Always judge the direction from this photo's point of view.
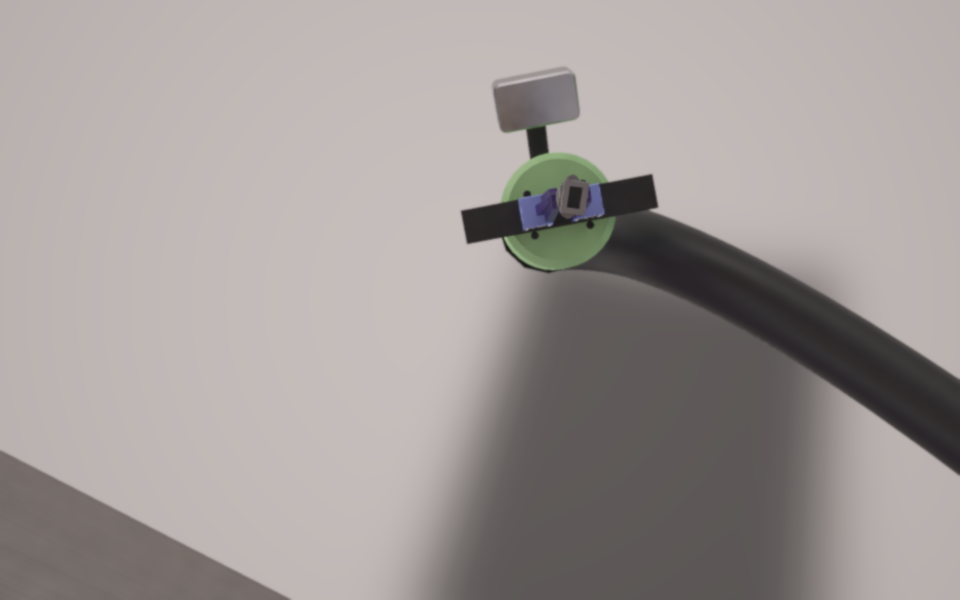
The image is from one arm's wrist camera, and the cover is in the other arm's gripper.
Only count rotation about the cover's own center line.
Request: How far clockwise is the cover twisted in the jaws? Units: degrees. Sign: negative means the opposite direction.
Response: +18
